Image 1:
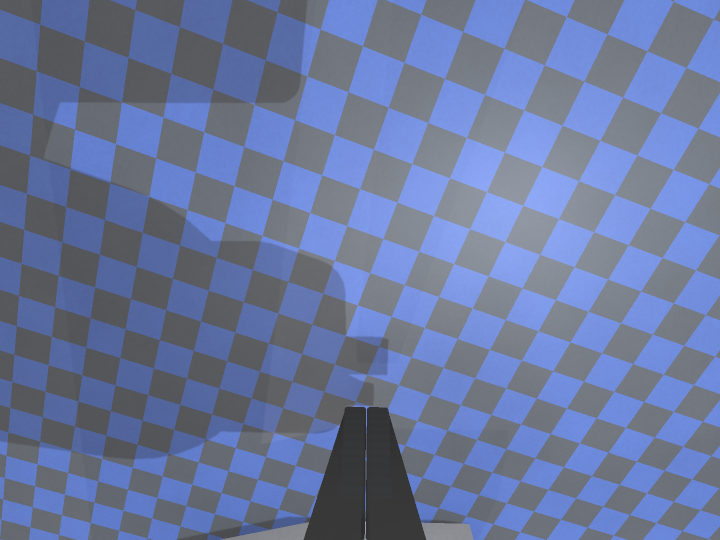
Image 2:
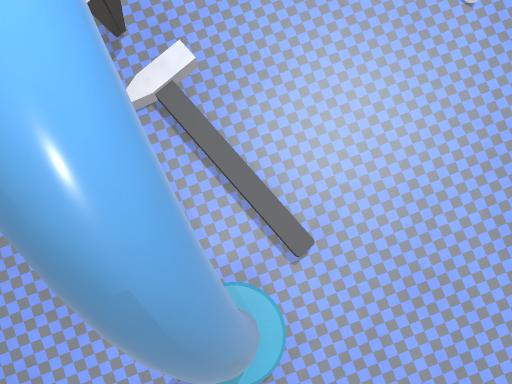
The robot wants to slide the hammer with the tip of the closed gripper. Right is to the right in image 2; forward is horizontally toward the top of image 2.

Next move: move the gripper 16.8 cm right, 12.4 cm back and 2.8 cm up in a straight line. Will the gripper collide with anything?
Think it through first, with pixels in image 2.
Path of the gripper's tip: (119, 31) to (301, 152)
Height above the table: 0.9 cm to 3.7 cm
After 4.8 cm, a finger hits the hammer at (164, 52).
Answer: Yes
